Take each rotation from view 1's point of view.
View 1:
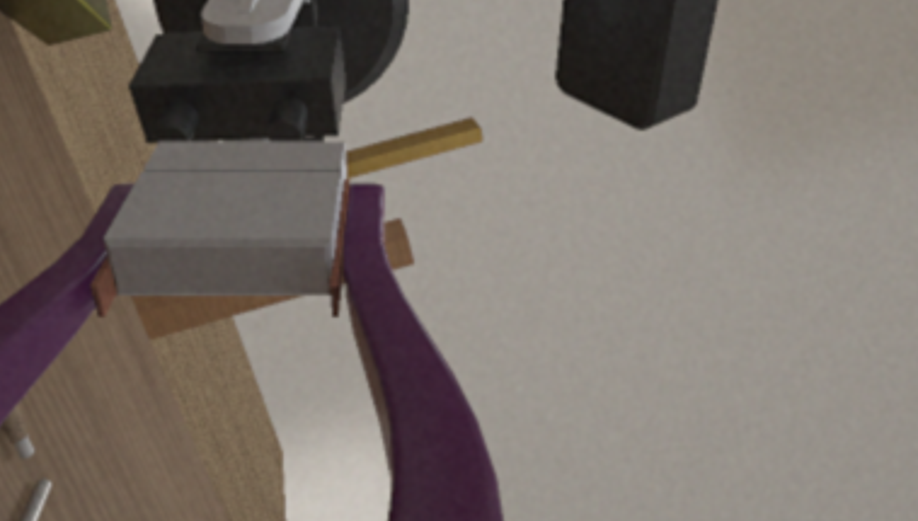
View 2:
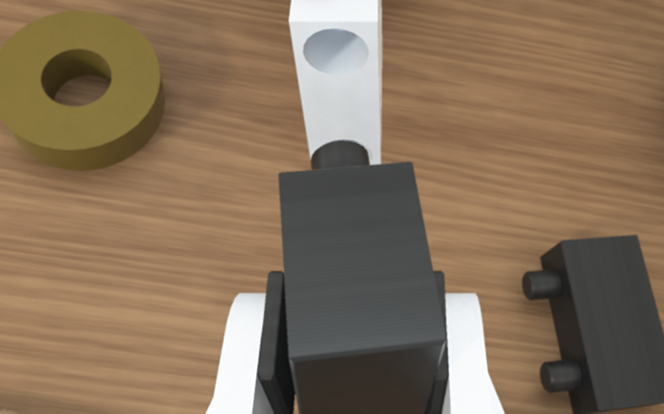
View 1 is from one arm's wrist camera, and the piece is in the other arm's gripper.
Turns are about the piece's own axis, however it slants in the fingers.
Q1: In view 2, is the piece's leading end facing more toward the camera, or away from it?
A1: Away
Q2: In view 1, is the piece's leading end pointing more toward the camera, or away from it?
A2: Toward
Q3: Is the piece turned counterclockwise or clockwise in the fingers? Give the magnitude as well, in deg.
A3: Counterclockwise, 3°
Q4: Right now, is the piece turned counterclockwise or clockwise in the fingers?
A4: Counterclockwise
